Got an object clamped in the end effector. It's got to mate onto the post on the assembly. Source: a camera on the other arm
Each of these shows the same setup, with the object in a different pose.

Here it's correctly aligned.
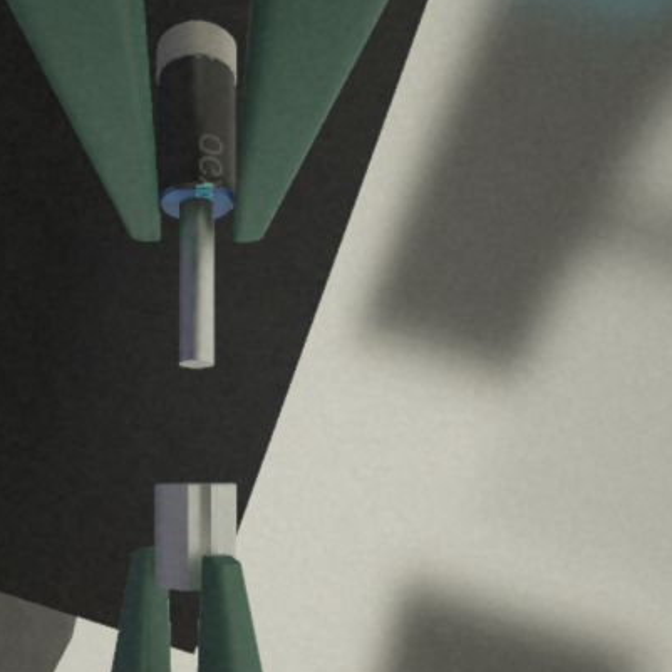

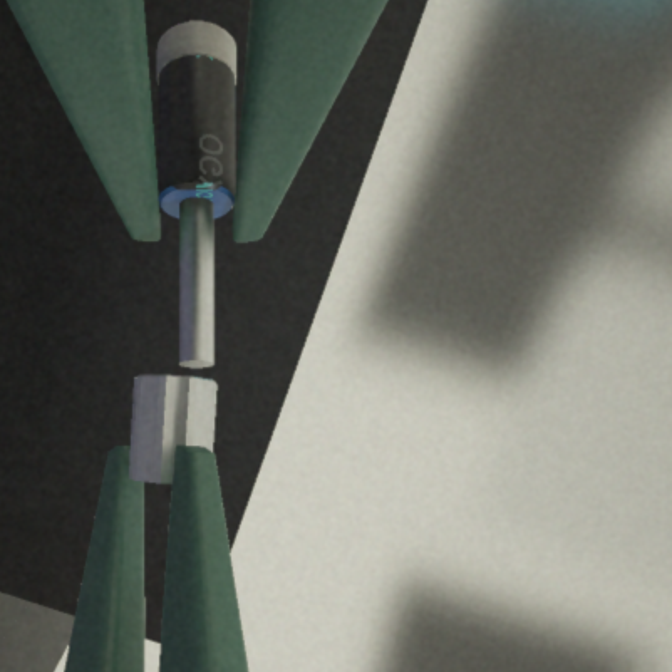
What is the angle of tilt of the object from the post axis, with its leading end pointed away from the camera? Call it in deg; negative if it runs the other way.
-5
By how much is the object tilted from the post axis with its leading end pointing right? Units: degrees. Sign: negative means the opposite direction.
+3
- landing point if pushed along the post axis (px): (176, 362)

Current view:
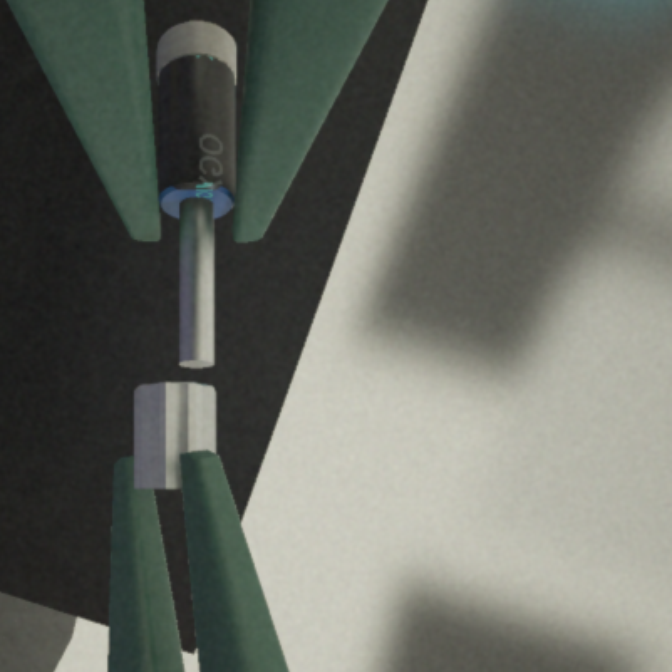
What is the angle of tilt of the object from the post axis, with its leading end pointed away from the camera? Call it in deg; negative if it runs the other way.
0
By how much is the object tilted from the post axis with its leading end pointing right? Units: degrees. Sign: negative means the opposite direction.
0
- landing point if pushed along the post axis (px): (175, 365)

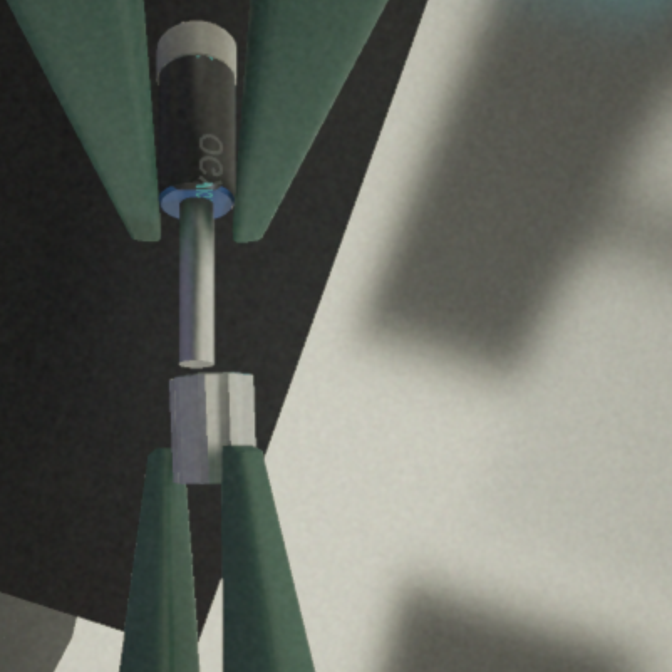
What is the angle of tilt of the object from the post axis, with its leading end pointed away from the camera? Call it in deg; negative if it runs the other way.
-4
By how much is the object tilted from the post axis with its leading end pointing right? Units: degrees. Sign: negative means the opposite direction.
-2
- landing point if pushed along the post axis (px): (211, 360)

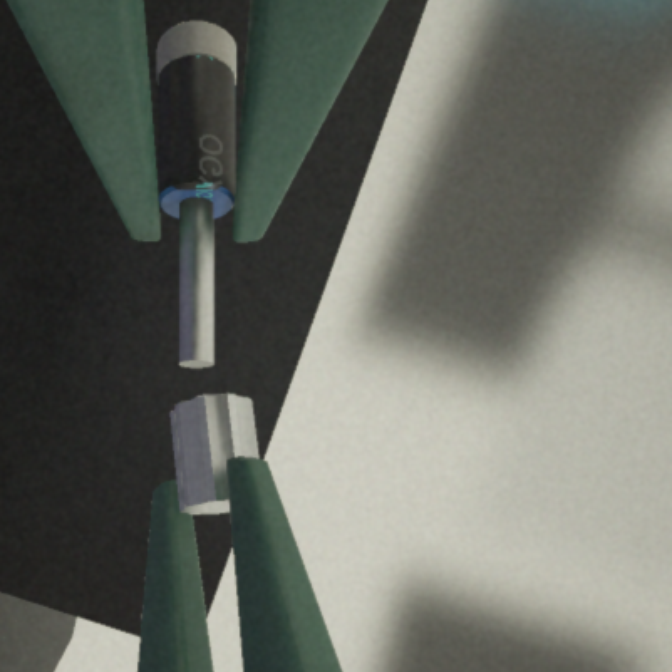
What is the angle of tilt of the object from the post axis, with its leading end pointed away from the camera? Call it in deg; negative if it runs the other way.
+10
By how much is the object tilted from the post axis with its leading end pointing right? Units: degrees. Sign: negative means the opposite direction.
-6
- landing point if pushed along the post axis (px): (211, 363)

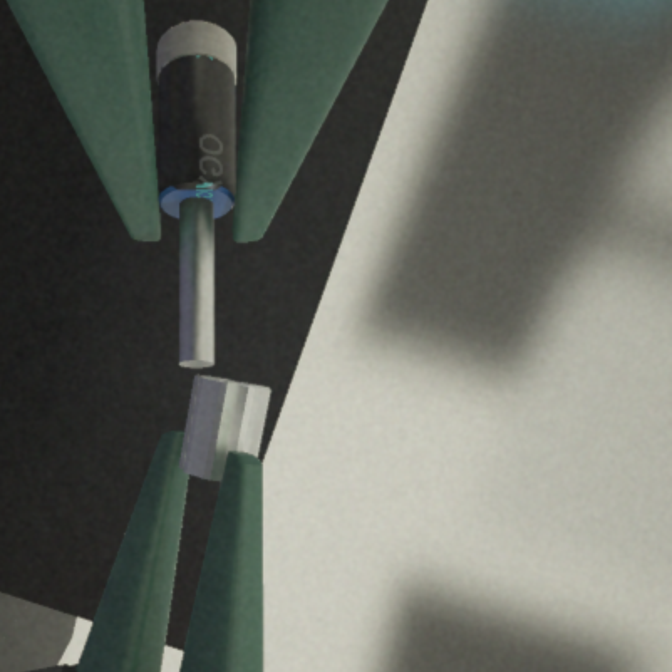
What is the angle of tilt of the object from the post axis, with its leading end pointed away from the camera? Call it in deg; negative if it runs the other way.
-12
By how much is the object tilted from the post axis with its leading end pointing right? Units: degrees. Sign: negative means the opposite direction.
+10
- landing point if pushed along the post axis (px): (233, 370)
